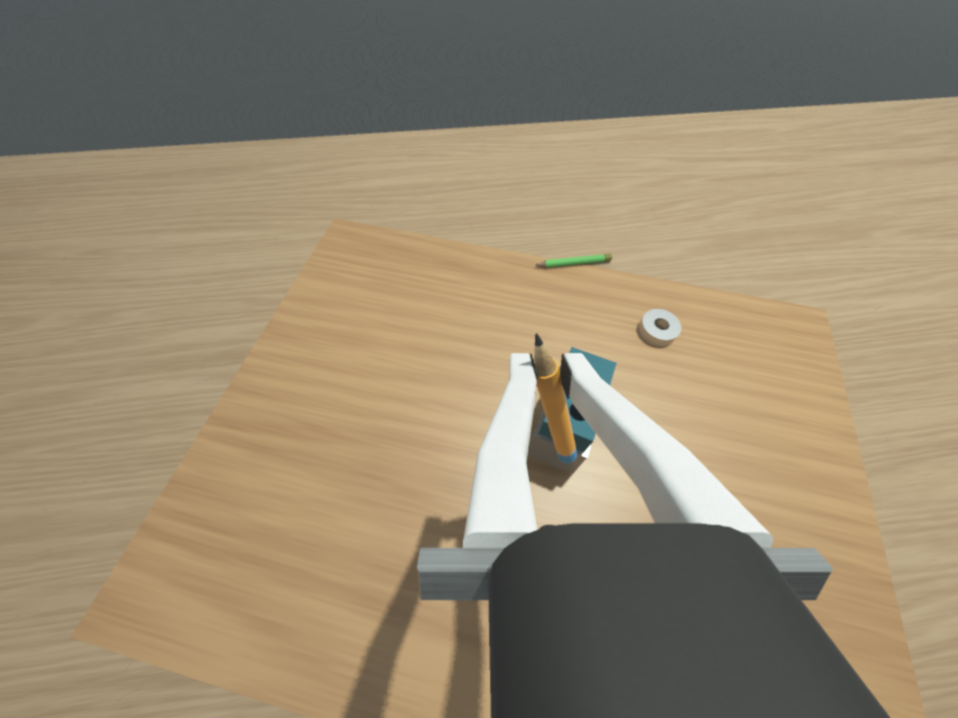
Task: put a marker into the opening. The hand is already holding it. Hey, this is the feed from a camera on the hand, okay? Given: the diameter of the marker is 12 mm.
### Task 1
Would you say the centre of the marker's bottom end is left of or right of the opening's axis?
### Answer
left

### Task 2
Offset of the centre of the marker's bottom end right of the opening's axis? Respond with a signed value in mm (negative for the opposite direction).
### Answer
-14

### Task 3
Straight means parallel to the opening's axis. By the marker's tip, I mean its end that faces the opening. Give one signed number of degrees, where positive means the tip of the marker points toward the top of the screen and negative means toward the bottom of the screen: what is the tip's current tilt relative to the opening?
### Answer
-7

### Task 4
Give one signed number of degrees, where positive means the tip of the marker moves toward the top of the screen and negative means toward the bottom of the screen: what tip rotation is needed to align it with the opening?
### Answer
7

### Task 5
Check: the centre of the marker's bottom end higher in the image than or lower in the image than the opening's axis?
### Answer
lower

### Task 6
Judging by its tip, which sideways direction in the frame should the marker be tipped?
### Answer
Left

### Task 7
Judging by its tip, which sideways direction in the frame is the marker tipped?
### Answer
Right

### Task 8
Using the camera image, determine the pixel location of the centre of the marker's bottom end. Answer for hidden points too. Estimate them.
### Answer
[567, 454]

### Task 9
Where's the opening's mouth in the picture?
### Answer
[579, 411]

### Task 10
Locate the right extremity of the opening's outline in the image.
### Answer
[589, 411]

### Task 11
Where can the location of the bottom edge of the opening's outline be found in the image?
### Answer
[580, 421]

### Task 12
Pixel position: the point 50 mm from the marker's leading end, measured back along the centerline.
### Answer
[558, 417]

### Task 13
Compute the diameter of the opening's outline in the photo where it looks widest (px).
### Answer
21 px

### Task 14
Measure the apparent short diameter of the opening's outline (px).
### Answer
18 px

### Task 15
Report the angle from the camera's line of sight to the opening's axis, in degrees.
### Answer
27°

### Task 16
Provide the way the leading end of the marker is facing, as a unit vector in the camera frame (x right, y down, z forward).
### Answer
[0.27, 0.58, 0.76]

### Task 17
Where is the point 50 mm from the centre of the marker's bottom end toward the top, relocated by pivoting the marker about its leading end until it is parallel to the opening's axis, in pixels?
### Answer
[586, 427]

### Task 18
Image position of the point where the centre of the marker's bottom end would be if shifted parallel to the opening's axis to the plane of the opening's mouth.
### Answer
[564, 459]

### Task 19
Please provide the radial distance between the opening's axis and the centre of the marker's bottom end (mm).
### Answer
37 mm
